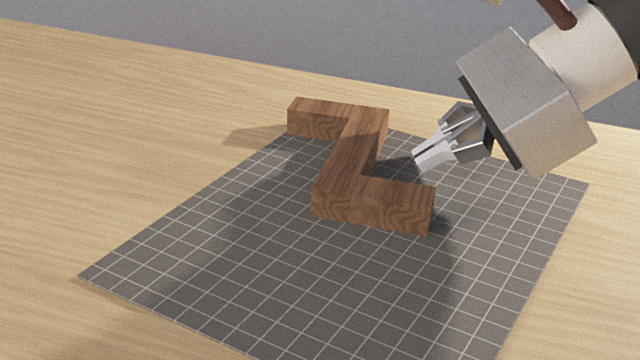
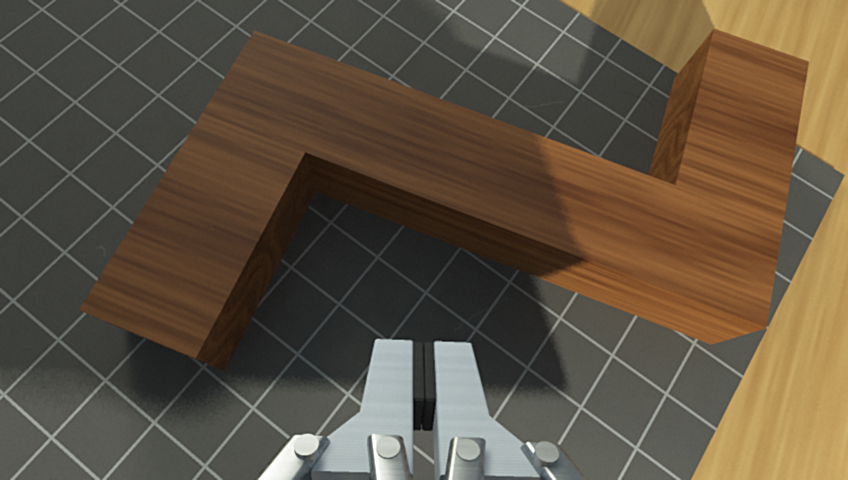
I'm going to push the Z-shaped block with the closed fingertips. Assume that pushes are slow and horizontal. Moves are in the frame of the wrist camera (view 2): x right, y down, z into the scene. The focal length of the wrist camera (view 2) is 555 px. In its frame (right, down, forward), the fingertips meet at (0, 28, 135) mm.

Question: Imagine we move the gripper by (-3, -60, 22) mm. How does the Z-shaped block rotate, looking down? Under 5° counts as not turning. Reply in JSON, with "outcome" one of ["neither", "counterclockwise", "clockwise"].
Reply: {"outcome": "clockwise"}
